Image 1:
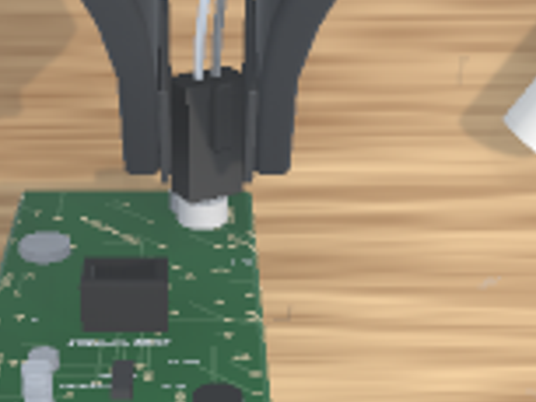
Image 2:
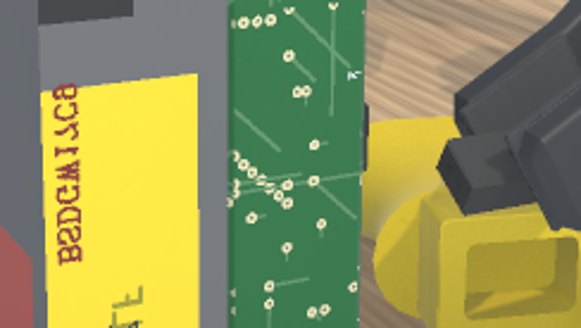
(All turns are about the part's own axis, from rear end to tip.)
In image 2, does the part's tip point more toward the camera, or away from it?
toward
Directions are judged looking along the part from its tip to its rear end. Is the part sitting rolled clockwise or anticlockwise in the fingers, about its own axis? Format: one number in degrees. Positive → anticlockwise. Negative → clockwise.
-30
